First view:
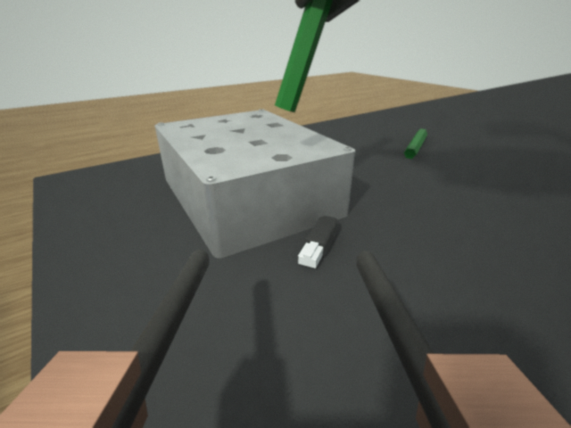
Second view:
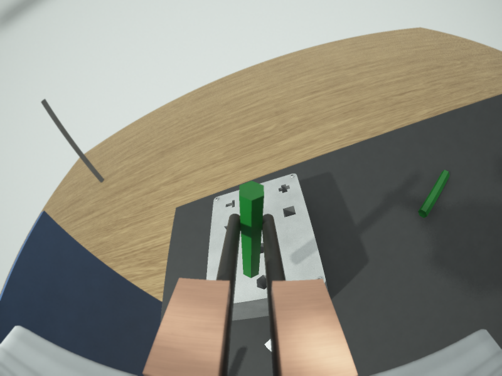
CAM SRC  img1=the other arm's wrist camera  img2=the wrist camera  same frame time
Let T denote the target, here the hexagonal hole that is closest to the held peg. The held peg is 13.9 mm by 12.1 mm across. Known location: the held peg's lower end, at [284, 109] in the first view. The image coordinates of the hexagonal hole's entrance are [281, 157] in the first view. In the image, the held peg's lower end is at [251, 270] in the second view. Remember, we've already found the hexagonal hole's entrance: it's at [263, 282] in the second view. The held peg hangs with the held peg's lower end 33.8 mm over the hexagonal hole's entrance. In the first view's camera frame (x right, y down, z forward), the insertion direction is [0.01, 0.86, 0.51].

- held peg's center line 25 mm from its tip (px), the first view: [297, 68]
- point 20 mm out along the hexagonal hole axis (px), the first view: [281, 129]
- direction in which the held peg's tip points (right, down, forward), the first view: [-0.32, 0.88, 0.36]
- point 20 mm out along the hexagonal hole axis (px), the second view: [256, 273]
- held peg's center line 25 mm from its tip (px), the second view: [251, 255]
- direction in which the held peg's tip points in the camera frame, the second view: [0.00, 0.72, 0.69]
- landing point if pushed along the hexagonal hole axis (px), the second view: [264, 285]
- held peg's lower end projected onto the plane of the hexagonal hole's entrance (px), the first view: [284, 159]

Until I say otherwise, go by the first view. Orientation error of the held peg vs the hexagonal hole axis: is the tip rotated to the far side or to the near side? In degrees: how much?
near side, 8°

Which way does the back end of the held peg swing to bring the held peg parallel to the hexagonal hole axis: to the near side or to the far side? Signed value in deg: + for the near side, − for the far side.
8

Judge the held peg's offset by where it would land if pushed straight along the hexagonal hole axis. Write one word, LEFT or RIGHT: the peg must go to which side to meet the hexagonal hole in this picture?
LEFT

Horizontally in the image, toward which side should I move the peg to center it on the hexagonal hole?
The left.

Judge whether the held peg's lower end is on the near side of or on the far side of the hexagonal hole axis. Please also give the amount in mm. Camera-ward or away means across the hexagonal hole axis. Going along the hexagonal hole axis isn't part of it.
near side, 3.5 mm

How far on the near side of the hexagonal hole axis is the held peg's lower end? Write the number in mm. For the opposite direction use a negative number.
3.5

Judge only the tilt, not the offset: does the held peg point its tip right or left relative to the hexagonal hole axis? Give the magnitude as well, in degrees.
left, 19°
